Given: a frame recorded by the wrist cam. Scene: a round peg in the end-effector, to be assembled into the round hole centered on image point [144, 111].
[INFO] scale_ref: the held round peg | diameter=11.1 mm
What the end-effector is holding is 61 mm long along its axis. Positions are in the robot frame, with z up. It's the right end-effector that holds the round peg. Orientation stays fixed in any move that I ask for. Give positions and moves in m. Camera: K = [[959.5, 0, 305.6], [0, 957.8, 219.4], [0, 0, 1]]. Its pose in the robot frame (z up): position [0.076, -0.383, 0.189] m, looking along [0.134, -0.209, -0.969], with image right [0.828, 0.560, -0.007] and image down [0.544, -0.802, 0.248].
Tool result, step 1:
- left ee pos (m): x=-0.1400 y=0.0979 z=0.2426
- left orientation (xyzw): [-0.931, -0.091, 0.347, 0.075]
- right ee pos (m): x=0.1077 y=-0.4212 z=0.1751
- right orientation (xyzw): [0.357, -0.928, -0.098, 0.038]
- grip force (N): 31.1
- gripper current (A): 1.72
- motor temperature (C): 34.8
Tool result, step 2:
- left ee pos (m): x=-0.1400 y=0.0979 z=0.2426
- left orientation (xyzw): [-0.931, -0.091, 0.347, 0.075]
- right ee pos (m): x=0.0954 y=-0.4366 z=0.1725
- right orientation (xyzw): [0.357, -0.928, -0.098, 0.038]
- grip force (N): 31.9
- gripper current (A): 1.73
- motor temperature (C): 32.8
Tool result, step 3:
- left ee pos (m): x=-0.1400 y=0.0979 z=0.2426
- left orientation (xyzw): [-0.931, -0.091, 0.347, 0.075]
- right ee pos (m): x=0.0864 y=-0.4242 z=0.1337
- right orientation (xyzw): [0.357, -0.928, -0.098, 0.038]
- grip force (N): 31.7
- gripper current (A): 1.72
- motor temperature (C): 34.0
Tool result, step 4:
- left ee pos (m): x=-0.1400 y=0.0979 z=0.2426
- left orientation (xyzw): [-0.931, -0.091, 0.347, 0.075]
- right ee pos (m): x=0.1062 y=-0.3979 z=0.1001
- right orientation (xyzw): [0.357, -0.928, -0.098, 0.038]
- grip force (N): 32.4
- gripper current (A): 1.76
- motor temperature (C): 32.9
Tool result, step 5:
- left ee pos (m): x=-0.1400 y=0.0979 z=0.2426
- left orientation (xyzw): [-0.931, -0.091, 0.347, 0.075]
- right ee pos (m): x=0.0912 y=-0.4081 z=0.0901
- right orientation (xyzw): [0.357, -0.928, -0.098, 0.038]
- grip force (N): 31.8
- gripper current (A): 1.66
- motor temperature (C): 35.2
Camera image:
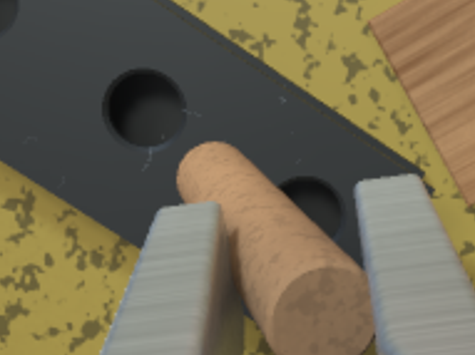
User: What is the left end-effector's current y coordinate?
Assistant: 0.0979
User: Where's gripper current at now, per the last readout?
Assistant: 1.66 A
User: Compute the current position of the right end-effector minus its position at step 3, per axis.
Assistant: x=0.0048 y=0.0161 z=-0.0436
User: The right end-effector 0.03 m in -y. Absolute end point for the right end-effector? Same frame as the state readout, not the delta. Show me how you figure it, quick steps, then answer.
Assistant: Now at x=0.0912 y=-0.4081 z=0.0901
Move by x=0.0000 y=-0.0300 z=0.0000
x: 0.0912 + 0.0000 = 0.0912
y: -0.4081 - 0.0300 = -0.4381
z: 0.0901 + 0.0000 = 0.0901
Answer: x=0.0912 y=-0.4381 z=0.0901
